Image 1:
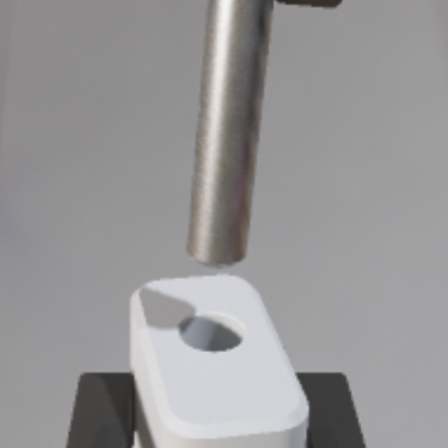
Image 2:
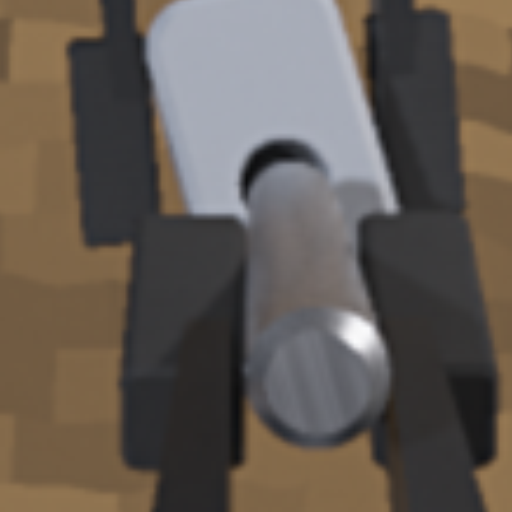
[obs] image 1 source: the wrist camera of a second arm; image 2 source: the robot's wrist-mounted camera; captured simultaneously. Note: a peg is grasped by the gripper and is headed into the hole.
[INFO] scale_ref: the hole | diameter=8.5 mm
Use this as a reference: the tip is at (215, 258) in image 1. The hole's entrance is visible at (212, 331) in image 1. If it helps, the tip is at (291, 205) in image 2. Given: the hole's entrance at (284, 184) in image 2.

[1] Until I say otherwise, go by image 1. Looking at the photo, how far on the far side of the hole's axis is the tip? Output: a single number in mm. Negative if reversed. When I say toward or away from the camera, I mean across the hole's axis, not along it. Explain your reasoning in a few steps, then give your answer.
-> Tip at (215, 258), hole at (212, 331)
Gap along the axis ≈ 10.0 mm
Pushed straight in, it lands at (212, 323)
Its miss has a component of 7.8 px away from the camera
Scale that way ≈ 4.4 px/mm
Offset = 7.8 / 4.4 = 1.8 mm
So: 1.8

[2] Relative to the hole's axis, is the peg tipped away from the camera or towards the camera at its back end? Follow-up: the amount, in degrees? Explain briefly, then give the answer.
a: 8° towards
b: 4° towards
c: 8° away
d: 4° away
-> If it were straight, the peg would be seen about 58° from end-on
It's seen about 66° from end-on
Its back end leans 66 - 58 = 8° away from the camera, so its tip points towards the camera
So: c

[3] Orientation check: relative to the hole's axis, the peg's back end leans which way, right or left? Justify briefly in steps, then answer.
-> Tip at (215, 258)
30 mm back along its center line: (238, 28)
If it were straight, that would be at (226, 36)
The difference has a component of 11.6 px right
At about 8.56 px/mm, that's 11.6 / 8.56 = 1.4 mm
Its back end leans asin(1.4 / 30) = 3° that way, so its tip points left
So: right
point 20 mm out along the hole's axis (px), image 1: (218, 196)
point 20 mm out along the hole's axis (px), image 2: (298, 184)
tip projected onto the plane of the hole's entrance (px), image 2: (285, 204)

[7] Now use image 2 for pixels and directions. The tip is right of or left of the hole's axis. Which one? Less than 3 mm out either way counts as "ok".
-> ok

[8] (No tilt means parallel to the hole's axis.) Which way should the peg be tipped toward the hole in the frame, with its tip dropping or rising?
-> dropping

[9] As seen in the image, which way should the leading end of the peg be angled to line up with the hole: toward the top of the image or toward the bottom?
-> bottom
